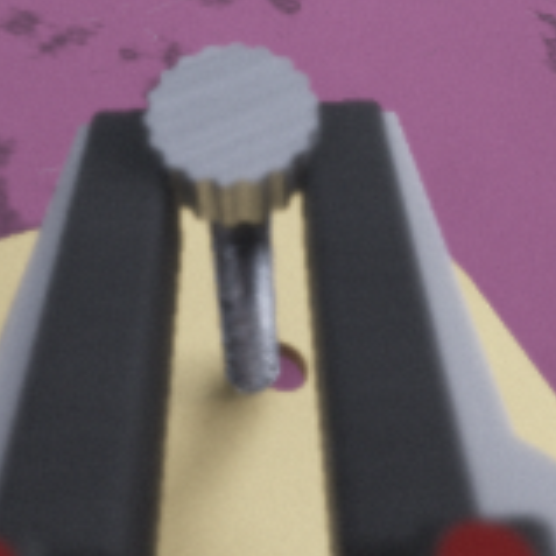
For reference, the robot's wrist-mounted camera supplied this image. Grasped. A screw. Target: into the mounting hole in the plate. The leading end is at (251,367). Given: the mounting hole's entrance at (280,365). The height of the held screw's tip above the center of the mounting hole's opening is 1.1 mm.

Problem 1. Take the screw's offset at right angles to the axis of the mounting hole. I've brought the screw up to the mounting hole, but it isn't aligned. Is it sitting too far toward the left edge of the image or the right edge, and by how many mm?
The left edge, 2.8 mm
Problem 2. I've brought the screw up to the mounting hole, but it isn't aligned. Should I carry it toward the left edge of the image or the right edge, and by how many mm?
The right edge, 2.8 mm
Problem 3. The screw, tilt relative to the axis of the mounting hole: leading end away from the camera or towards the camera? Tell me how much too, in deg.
17° away
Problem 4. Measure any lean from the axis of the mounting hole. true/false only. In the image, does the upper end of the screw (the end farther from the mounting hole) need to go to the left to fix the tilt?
false
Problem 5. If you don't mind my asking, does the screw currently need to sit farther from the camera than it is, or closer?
farther
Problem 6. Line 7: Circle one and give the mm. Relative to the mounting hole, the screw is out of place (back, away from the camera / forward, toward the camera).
Forward, toward the camera, 2.6 mm
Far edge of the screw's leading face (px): (258,340)
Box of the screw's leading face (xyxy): [223, 340, 278, 395]
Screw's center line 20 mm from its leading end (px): (242,257)
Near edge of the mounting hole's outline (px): (272,389)
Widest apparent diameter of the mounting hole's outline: 61 px
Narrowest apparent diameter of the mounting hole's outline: 48 px
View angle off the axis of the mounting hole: 42°
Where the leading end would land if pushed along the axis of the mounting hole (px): (249,374)
